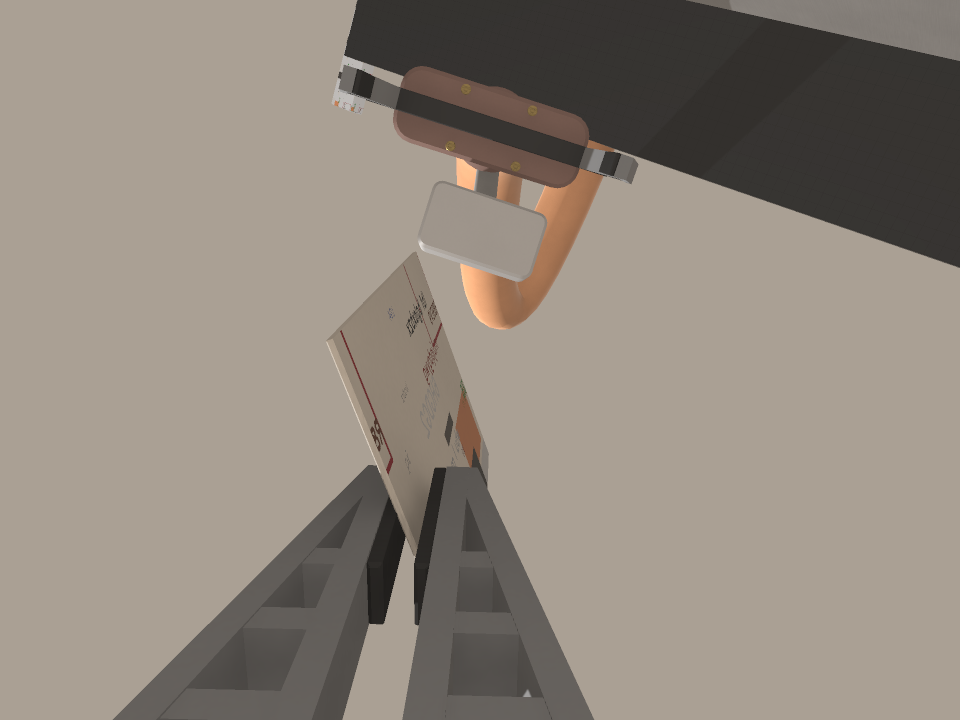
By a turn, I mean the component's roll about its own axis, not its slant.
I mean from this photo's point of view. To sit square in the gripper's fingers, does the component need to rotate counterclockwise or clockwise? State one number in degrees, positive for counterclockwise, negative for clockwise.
-20

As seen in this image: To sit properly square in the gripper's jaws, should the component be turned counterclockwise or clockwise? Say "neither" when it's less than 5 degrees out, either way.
Clockwise

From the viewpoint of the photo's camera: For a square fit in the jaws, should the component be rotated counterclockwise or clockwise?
Clockwise

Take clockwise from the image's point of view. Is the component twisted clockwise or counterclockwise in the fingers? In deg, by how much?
Counterclockwise, 20 degrees
